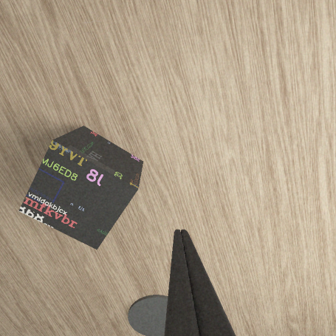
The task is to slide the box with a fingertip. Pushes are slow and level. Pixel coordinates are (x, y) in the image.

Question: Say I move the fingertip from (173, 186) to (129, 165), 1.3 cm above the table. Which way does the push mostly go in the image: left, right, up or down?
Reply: left

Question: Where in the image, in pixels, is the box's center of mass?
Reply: (89, 182)

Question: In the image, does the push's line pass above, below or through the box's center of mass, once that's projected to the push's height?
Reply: Above it

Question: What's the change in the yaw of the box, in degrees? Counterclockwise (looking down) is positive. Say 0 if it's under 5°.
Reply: 14
